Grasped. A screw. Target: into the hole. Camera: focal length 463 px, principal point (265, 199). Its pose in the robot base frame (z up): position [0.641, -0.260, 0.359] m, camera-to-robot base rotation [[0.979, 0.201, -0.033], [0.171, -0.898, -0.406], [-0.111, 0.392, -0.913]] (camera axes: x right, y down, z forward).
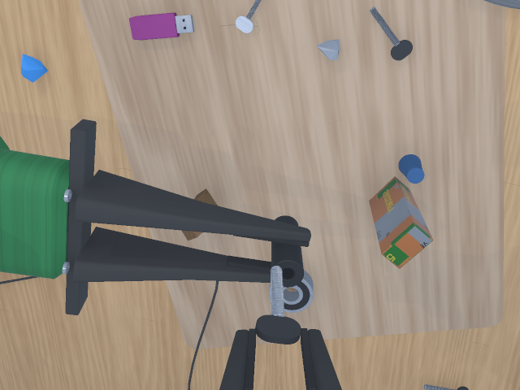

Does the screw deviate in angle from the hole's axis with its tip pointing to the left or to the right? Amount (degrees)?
0°

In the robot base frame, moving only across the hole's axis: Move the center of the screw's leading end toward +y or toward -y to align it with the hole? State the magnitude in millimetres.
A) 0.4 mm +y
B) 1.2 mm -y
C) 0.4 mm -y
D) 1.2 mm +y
B

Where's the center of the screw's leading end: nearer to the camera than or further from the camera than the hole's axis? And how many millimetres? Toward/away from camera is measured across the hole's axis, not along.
2.3 mm nearer

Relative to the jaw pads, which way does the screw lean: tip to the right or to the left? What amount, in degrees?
0°

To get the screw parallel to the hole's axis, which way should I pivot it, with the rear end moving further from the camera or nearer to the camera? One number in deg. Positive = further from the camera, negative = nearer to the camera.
-1

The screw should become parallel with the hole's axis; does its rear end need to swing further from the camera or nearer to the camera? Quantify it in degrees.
1° nearer

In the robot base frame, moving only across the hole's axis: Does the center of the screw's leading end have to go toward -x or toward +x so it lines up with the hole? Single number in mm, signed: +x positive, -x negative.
5.1

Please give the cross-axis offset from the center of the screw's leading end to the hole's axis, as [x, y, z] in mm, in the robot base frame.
[5.1, -1.2, -0.5]

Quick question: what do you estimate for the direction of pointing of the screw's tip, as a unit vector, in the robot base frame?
[-0.11, 0.02, -0.99]

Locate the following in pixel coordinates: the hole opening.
(287, 274)

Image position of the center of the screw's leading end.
(276, 270)

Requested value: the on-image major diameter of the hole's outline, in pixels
13

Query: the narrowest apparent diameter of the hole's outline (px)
11

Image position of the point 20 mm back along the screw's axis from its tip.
(277, 300)

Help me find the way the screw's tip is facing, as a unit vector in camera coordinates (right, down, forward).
[0.00, -0.43, 0.90]

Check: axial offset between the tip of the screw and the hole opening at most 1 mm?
Yes

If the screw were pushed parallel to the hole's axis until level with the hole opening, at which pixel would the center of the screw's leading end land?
(276, 270)
